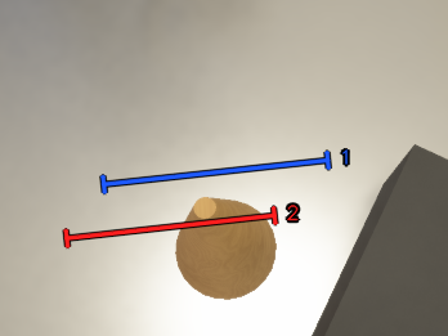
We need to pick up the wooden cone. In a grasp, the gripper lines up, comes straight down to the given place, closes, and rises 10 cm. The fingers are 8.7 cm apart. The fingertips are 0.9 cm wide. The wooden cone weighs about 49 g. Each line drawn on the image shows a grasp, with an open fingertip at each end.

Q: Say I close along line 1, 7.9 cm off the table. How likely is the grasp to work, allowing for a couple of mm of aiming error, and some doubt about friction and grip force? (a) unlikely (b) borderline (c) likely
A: a
